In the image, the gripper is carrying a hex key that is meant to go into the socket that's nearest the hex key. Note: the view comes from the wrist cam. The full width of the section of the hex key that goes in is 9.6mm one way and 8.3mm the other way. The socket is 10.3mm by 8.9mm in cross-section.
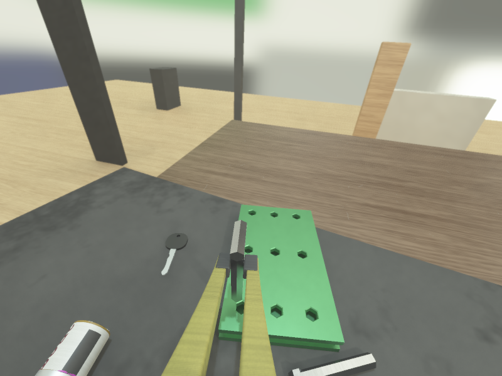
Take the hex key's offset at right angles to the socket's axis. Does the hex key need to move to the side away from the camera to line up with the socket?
No

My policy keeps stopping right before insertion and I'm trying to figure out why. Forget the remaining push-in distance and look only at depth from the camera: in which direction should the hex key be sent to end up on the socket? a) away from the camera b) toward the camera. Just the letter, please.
b

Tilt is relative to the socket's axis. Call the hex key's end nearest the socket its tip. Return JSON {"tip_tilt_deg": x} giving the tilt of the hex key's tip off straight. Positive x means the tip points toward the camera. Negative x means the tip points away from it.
{"tip_tilt_deg": -4}

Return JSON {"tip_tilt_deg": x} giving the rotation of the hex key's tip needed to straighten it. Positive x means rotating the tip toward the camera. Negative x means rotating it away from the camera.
{"tip_tilt_deg": 4}

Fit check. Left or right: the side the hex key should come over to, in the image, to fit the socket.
Right

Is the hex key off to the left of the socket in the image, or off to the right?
It's off to the left.

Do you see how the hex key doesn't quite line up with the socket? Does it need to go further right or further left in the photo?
It needs to go further right.
